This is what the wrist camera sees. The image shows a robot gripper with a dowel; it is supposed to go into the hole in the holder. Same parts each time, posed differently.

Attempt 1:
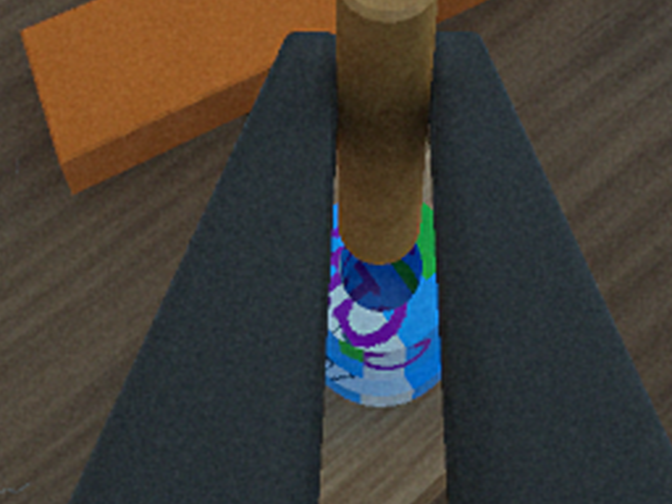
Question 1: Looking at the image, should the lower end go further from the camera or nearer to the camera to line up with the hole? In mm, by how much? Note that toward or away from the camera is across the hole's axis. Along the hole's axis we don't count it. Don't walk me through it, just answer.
5 mm further

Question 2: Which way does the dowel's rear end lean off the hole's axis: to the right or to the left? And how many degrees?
1.1° right

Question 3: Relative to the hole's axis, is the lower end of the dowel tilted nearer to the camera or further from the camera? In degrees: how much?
5.3° nearer
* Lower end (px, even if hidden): (379, 225)

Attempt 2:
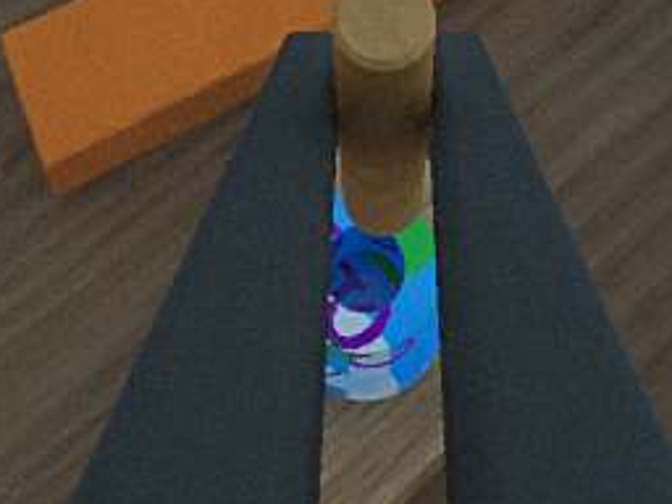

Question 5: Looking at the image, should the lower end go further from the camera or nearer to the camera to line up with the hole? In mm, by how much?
0 mm

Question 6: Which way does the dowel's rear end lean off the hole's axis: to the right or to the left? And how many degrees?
0.0°

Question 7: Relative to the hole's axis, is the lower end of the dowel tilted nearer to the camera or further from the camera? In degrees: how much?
1.3° further
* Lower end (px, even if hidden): (382, 195)

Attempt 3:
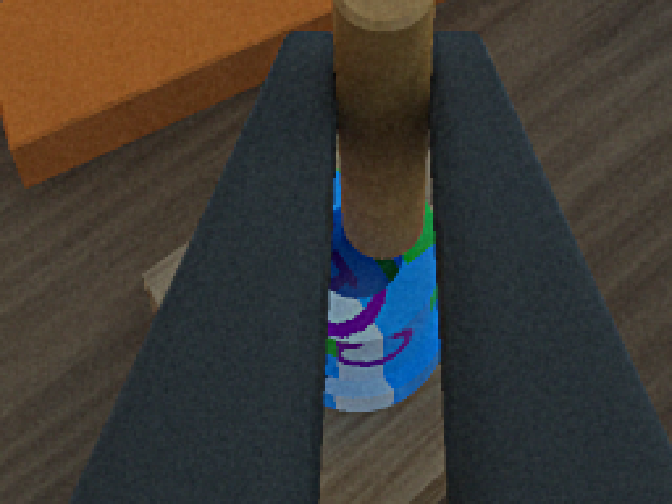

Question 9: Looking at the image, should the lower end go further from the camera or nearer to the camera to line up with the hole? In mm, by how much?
1 mm nearer

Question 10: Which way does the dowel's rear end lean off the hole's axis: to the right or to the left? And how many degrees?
0.0°

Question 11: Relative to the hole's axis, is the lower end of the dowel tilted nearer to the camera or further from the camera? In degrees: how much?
0.0°
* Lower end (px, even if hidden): (383, 219)

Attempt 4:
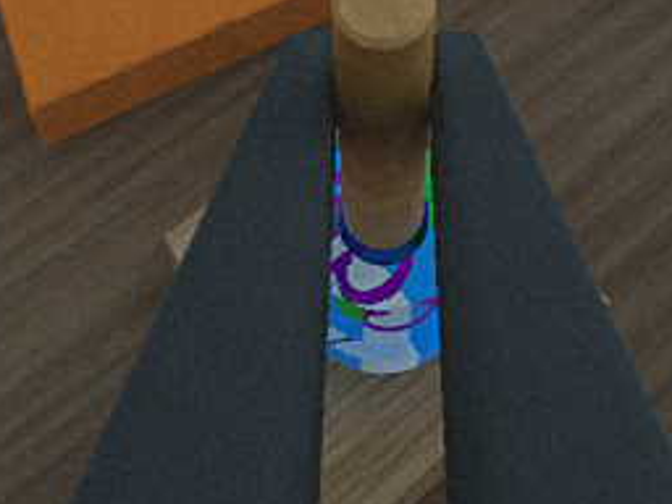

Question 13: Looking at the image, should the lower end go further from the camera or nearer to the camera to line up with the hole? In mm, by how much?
0 mm

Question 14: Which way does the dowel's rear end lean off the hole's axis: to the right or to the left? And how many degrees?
0.2° left

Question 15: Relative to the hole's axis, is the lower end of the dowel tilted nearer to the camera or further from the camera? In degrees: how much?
0.0°
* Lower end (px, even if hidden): (383, 208)

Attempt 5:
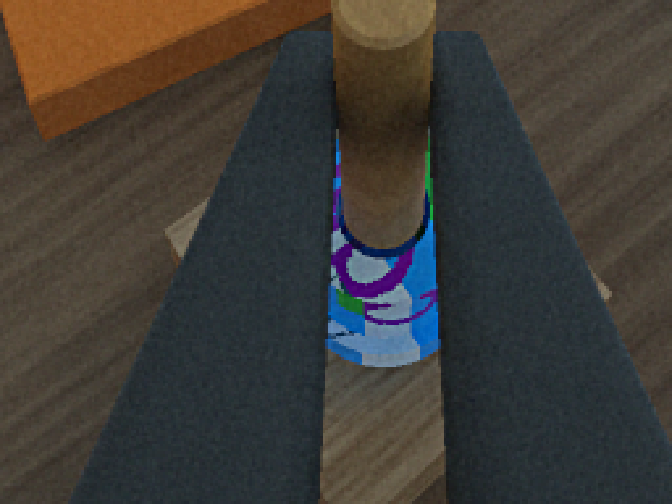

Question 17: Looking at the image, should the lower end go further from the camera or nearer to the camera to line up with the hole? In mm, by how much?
0 mm

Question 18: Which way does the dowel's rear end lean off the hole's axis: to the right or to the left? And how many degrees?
0.1° right

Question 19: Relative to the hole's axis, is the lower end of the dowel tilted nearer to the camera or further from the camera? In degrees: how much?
0.0°
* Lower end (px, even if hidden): (383, 208)

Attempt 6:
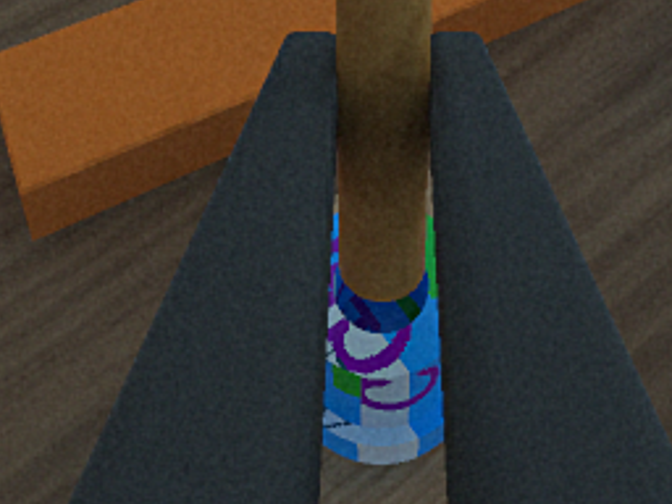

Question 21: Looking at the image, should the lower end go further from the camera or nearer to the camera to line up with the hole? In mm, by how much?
2 mm further

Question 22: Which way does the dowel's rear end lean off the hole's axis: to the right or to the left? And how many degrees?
0.2° right

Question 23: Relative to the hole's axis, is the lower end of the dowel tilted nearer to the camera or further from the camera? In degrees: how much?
11.3° nearer
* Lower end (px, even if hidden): (381, 267)

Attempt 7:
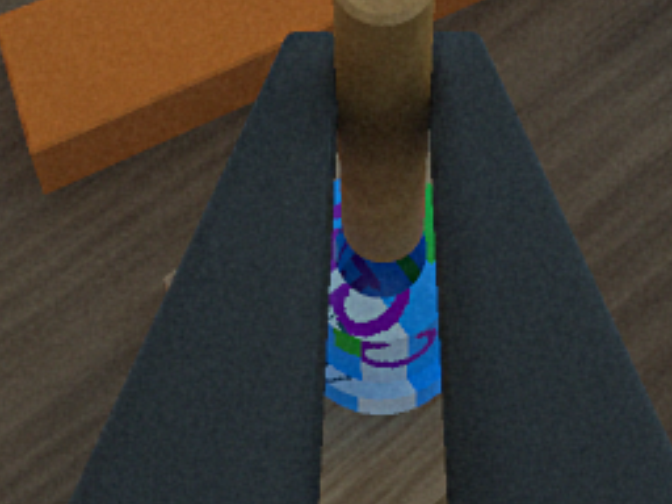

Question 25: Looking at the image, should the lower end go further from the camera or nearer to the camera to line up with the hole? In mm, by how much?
0 mm

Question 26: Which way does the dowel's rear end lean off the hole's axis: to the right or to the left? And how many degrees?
0.0°

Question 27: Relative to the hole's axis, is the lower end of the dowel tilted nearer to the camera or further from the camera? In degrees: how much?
0.1° further
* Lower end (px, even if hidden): (383, 223)

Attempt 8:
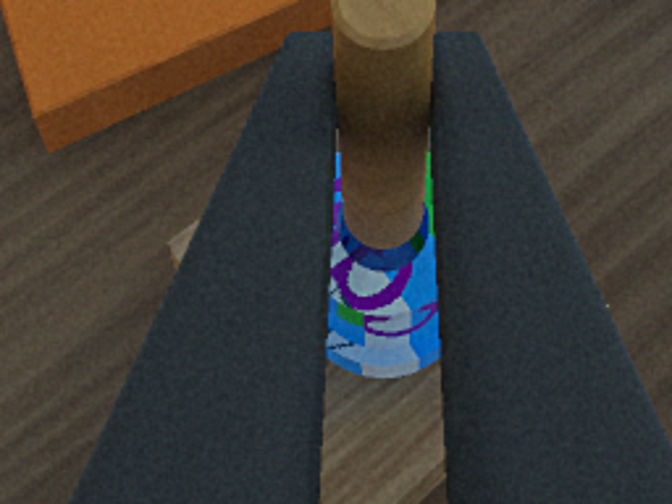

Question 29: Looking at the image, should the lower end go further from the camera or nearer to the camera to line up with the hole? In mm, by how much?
0 mm

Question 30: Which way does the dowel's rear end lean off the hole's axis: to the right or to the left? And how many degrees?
0.0°

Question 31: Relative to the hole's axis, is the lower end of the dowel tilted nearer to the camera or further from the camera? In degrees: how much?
0.0°
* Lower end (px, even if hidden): (383, 208)
